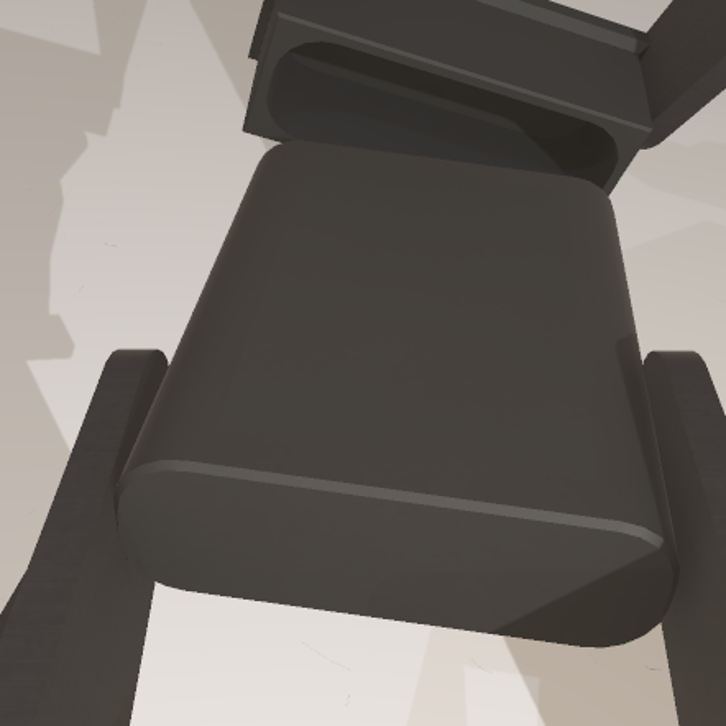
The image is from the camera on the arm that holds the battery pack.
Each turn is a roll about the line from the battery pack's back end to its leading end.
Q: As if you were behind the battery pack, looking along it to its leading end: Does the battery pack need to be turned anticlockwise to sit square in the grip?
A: Yes
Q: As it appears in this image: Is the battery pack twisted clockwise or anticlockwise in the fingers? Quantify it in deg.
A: Clockwise, 6°
